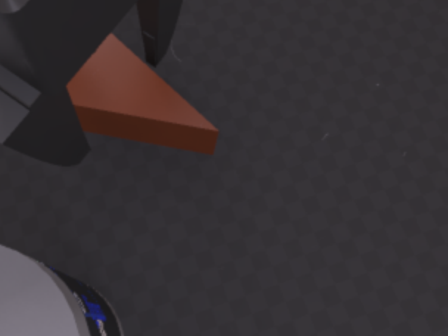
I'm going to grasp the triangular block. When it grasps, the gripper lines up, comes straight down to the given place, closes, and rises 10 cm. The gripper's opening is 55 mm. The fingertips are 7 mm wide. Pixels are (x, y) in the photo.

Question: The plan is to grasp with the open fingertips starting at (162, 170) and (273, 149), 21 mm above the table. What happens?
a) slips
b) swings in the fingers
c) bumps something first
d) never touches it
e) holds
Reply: d
